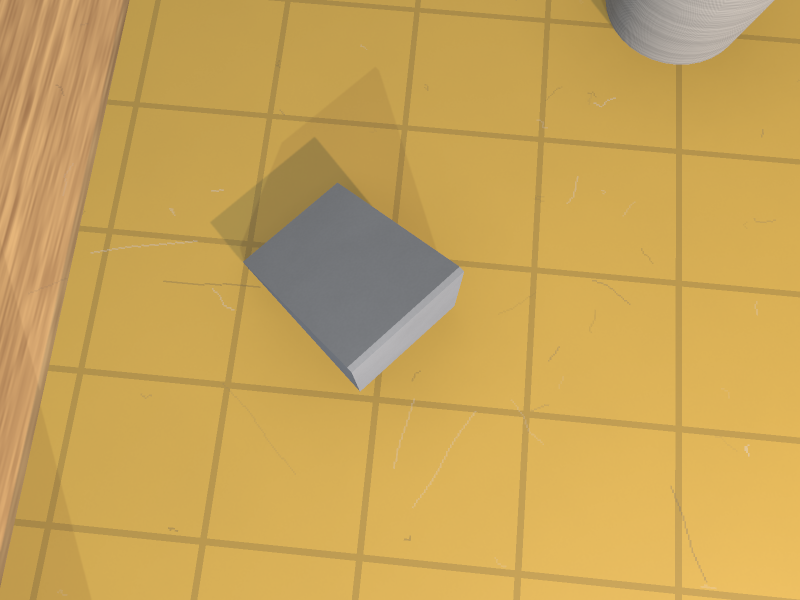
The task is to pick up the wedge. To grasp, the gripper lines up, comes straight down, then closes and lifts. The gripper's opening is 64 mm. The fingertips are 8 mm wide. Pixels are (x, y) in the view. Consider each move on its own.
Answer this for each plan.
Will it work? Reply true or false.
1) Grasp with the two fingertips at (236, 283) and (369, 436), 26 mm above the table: false
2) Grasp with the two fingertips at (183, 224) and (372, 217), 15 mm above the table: false
